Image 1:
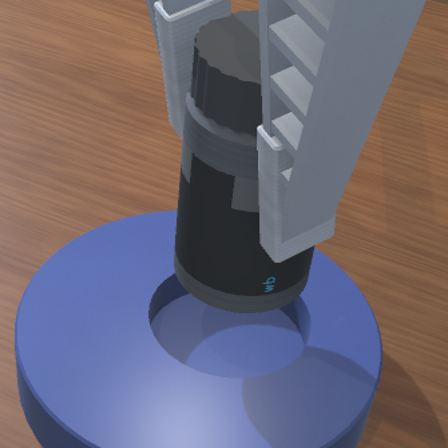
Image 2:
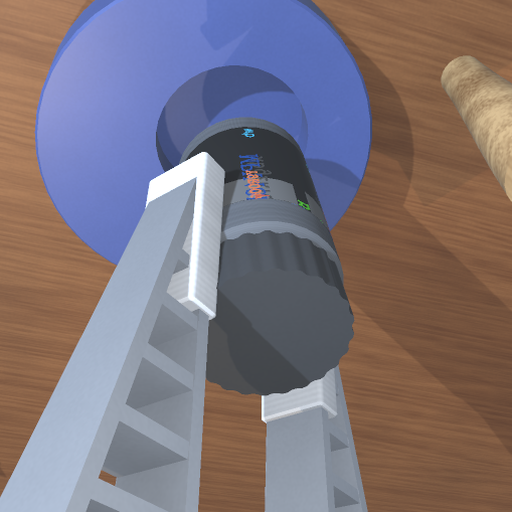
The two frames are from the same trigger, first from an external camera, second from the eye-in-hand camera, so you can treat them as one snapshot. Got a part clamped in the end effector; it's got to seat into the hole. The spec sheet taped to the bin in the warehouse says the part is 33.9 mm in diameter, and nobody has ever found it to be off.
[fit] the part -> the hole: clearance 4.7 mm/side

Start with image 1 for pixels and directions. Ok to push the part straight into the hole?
Yes. It's lined up and straight, so push it straight in.
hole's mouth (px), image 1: [229, 316]
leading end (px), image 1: [240, 271]
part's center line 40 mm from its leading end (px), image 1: [258, 140]
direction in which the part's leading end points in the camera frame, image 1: [-0.05, 0.75, 0.66]
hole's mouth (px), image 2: [232, 141]
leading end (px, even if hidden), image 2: [241, 174]
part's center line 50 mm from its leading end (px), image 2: [261, 292]
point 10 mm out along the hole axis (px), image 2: [235, 157]
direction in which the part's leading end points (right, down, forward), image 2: [-0.05, -0.62, 0.78]
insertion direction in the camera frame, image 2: [-0.06, -0.62, 0.78]
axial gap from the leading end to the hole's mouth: 17.4 mm
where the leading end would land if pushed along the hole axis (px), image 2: [235, 144]
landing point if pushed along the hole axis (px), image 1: [233, 319]
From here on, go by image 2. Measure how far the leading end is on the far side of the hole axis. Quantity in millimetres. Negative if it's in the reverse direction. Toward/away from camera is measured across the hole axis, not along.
1.4
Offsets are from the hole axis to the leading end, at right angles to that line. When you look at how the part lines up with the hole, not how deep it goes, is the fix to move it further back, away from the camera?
No
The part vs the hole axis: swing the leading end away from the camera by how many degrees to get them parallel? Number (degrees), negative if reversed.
0
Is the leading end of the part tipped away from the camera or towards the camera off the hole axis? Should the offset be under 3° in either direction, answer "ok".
ok
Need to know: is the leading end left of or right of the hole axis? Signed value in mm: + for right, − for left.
0.8
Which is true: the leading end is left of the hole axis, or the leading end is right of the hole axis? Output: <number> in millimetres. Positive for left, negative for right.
-0.8
